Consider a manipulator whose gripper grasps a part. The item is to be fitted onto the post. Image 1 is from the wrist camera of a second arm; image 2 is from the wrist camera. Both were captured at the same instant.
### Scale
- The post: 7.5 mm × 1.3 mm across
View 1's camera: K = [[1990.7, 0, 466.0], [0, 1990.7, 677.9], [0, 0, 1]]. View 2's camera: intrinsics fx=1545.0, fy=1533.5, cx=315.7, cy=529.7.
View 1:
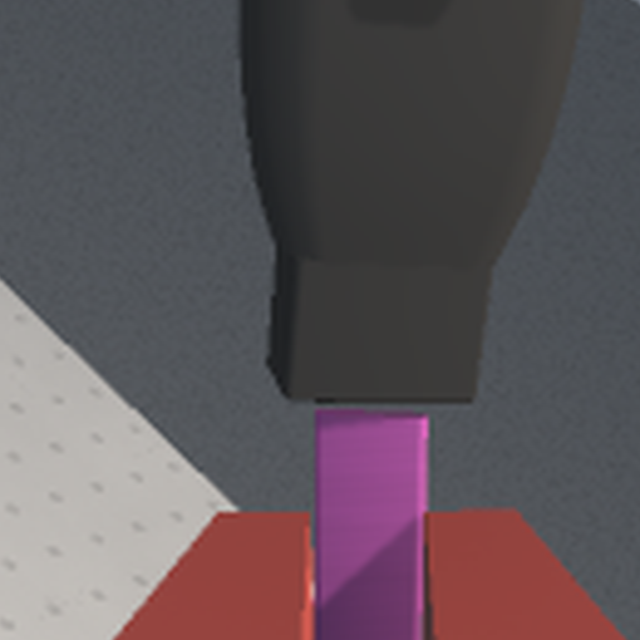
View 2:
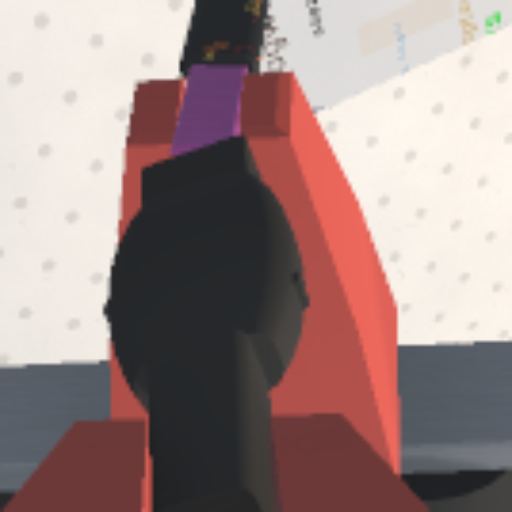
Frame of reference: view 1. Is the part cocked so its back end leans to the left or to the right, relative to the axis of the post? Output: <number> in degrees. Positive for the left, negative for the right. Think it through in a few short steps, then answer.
Leading end at (370, 386)
20 mm back along its center line: (404, 71)
If it were straight, that would be at (375, 65)
The difference has a component of 29.0 px to the right
At about 16.7 px/mm, that's 29.0 / 16.7 = 1.7 mm
Its back end leans asin(1.7 / 20) = 5° that way, so its leading end points to the left
Answer: -5
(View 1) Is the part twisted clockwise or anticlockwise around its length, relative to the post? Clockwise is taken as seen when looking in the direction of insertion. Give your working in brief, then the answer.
Across its leading end, its midline runs from (274, 384) to (463, 387)
Matched to the post, that would run from (273, 372) to (466, 399)
So it's rolled about 19° anticlockwise
Answer: Anticlockwise
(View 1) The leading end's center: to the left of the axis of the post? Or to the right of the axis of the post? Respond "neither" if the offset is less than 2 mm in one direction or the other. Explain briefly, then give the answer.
Leading end at (370, 386), post at (370, 413)
Gap along the axis ≈ 2.4 mm
Pushed straight on, it lands at (369, 421)
Its miss has a component of 1.0 px to the left
Scale that way ≈ 15.3 px/mm
Offset = 1.0 / 15.3 = 0.1 mm
Answer: neither
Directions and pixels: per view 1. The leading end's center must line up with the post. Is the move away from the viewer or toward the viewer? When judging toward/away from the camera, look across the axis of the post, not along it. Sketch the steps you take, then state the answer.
View 1: leading end at (370, 386), post at (370, 413)
View 2: leading end at (202, 173), post at (202, 151)
Let g be the gap along the axis, d the offset away from view 1's camera, and s the offset to the right in view 1
s ≈ -0.1 mm
In view 1 it looks 1.7 mm out along the axis: 0.95 g + 0.31 d = 1.7
In view 2 it looks 2.4 mm out along the axis: 0.39 g - 0.88 d - 0.27 s = 2.4
Solving: g = 2.3 mm, d = -1.7 mm
Answer: Away
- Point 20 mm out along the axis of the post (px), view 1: (375, 101)
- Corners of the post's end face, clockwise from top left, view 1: (316, 407), (427, 413), (425, 419), (314, 413)
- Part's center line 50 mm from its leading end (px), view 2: (210, 421)
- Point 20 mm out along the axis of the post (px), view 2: (188, 225)
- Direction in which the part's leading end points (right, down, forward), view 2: [-0.07, -0.63, 0.77]
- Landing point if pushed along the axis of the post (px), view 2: (203, 165)
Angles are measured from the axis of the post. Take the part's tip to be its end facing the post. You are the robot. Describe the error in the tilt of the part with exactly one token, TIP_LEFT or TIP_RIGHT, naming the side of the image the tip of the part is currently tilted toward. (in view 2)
TIP_LEFT
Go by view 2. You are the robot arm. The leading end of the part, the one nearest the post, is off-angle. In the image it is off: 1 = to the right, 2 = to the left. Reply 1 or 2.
2
